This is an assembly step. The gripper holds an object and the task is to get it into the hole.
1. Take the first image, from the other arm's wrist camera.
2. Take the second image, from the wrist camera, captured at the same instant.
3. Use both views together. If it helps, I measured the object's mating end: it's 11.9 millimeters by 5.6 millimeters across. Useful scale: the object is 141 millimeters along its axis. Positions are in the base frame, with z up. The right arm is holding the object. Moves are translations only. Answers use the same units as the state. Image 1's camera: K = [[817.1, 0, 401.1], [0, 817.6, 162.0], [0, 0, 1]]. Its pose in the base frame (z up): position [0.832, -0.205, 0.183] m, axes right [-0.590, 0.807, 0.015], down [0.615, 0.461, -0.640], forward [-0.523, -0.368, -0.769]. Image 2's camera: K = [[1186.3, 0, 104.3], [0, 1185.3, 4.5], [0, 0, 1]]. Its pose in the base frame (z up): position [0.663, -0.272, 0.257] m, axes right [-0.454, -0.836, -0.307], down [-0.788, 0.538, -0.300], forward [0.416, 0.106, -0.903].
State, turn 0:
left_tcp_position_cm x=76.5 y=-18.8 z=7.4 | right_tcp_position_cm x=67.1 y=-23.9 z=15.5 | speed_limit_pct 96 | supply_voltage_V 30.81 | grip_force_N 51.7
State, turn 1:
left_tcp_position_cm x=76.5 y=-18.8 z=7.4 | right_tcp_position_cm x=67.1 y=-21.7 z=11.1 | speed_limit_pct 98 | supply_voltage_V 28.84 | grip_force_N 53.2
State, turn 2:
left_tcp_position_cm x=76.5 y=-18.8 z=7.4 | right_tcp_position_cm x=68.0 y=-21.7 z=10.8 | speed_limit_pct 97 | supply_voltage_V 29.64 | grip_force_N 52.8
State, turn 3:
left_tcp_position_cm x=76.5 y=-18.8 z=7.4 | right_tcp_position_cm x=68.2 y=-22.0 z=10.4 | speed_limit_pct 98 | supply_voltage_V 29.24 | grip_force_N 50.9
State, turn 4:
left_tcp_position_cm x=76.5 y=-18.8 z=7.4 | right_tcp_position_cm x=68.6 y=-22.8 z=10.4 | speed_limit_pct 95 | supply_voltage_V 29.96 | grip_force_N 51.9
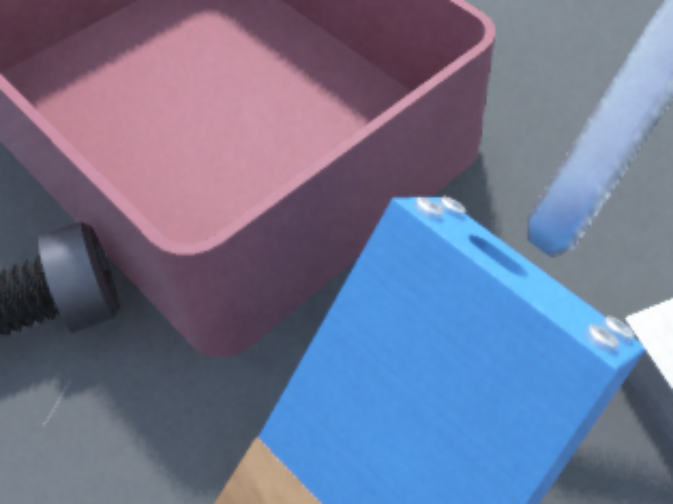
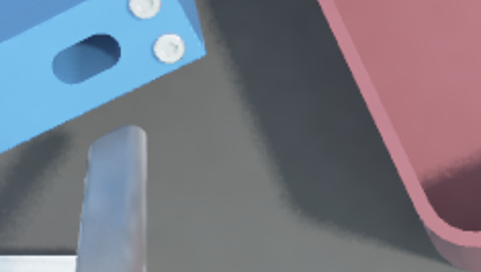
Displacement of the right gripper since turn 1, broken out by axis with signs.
x=1.5 y=-1.1 z=-0.7
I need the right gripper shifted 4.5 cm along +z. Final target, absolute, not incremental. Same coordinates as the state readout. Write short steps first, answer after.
Now at x=68.6 y=-22.8 z=10.4
Move by x=0.0 y=0.0 z=4.5
x: 68.6 + 0.0 = 68.6
y: -22.8 + 0.0 = -22.8
z: 10.4 + 4.5 = 14.9
Answer: x=68.6 y=-22.8 z=14.9
